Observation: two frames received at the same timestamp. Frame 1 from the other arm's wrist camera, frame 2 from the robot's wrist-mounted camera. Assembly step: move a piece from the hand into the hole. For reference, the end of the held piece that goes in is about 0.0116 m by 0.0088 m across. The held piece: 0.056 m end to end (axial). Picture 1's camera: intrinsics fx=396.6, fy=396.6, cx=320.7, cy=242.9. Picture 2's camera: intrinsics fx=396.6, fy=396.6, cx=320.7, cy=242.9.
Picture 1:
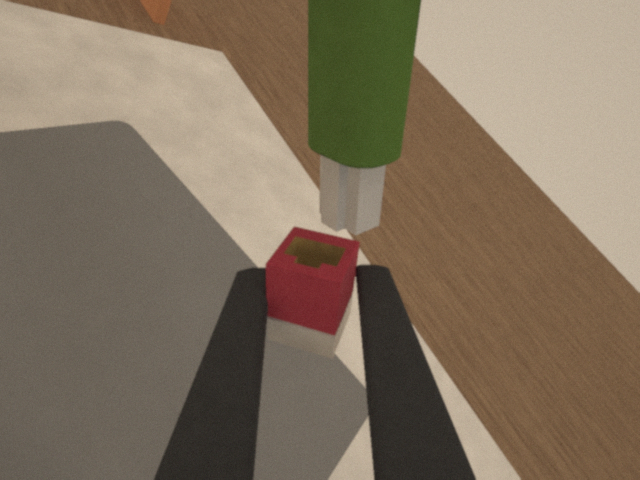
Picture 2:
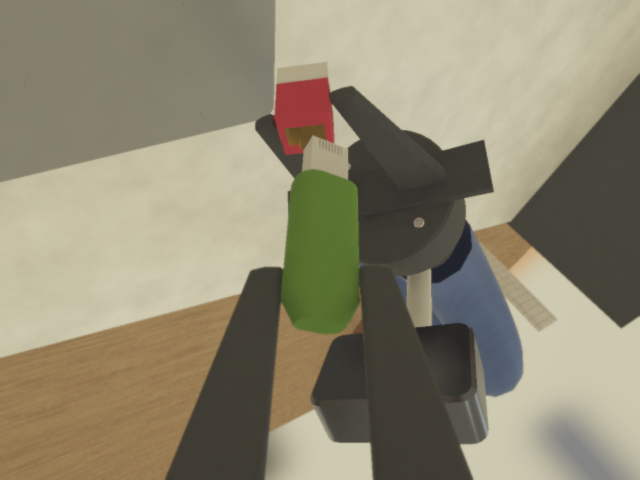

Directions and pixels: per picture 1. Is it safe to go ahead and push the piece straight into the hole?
Not yet. Swing the piece's rear end 2° to the right, pivoting on its tip. Turn it 33° anticlockwise, as seen from its rear end. Move the piece 7 mm to the left. Then guide it straight in.
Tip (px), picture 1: [348, 220]
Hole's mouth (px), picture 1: [315, 250]
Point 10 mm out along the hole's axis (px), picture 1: [317, 212]
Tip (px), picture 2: [325, 149]
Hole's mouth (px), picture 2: [305, 135]
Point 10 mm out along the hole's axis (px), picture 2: [305, 158]
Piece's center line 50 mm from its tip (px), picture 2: [320, 303]
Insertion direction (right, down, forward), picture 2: [-0.02, -0.86, 0.51]
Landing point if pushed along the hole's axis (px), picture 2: [325, 128]
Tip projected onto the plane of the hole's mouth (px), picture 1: [344, 252]
